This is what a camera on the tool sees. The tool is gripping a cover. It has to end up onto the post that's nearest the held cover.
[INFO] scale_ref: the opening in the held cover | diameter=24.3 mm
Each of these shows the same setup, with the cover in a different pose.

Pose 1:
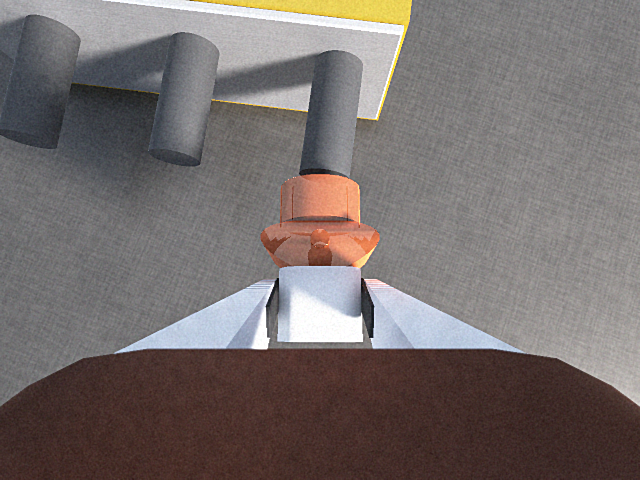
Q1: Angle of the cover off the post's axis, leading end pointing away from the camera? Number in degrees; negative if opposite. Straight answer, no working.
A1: 6
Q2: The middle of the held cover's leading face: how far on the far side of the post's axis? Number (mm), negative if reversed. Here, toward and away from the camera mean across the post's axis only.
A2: -14
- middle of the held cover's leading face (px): [319, 188]

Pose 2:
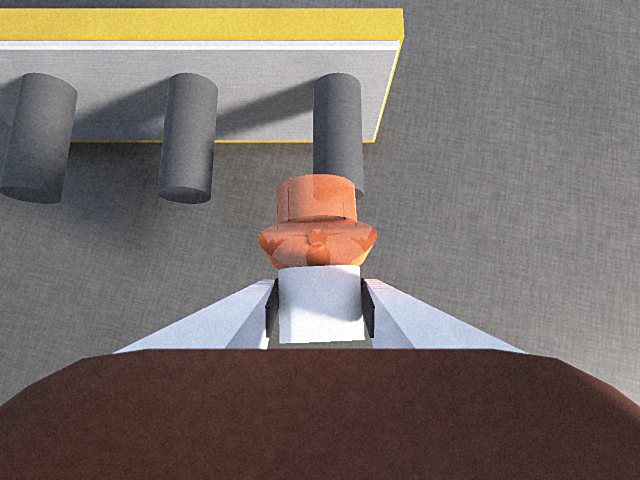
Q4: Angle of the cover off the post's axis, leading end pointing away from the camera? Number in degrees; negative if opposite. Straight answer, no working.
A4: 0
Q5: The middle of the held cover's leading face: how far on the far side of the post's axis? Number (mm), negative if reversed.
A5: -13
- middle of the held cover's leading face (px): [315, 189]

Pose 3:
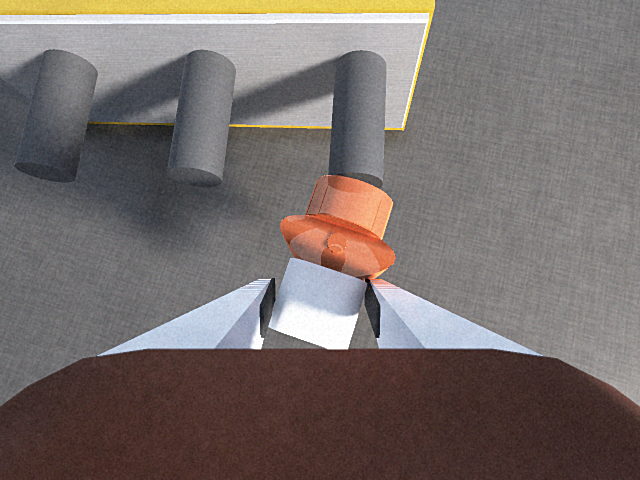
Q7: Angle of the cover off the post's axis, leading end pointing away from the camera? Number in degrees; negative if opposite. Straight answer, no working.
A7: -1
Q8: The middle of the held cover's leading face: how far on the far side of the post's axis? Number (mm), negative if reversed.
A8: 0
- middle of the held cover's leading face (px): [354, 192]

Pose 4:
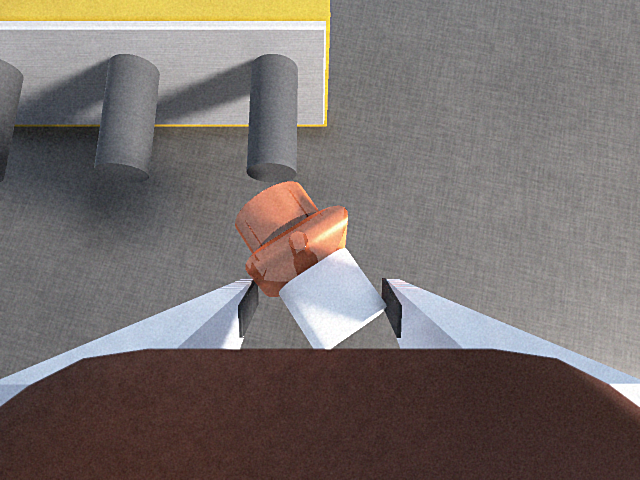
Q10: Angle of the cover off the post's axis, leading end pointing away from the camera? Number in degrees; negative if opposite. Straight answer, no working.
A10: 11
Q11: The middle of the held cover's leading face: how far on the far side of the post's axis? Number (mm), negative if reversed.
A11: -11
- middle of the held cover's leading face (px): [268, 207]
